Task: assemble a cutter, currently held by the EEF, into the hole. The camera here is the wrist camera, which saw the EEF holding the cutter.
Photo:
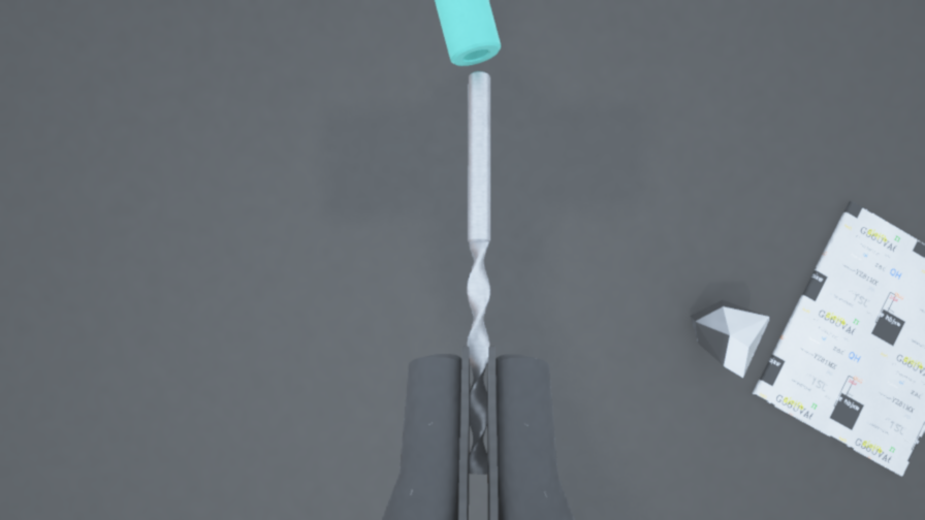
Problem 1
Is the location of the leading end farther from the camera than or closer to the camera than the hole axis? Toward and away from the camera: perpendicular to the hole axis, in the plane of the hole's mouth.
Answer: Farther
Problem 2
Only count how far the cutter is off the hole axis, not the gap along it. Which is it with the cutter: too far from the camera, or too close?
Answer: Too far from the camera, 3.2 mm.
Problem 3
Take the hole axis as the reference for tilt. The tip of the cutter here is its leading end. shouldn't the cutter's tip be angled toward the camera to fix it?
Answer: yes
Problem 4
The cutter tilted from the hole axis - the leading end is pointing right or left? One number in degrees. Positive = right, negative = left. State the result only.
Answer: 14
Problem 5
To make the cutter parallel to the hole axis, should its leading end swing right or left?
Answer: Left
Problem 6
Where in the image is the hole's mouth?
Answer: (476, 55)
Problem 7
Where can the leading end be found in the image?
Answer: (479, 75)
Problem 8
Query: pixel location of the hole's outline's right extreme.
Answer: (488, 52)
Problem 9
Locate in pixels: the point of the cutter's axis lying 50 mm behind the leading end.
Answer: (478, 381)
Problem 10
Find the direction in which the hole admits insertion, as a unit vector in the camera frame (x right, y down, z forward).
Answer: [-0.25, -0.97, 0.02]
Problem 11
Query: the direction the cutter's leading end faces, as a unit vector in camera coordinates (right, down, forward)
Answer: [0.01, -0.98, 0.17]
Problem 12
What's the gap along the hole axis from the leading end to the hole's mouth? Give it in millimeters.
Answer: 2.2 mm
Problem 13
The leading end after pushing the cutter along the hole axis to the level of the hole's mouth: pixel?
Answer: (475, 62)
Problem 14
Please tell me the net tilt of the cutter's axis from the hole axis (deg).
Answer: 18°
